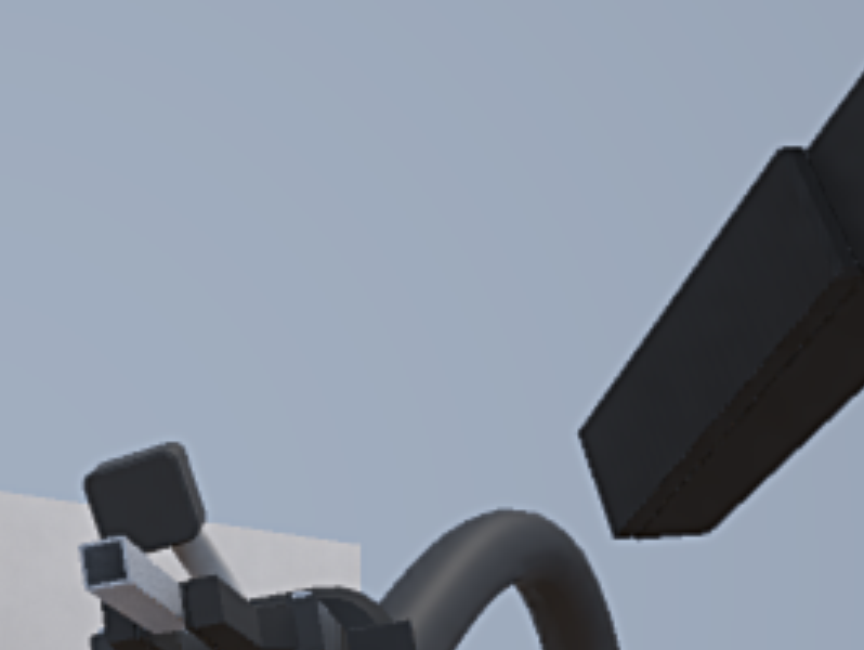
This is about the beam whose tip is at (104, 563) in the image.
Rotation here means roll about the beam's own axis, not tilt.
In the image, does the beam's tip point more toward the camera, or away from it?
toward
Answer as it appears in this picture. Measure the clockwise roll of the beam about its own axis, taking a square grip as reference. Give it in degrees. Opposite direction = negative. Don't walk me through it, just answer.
0
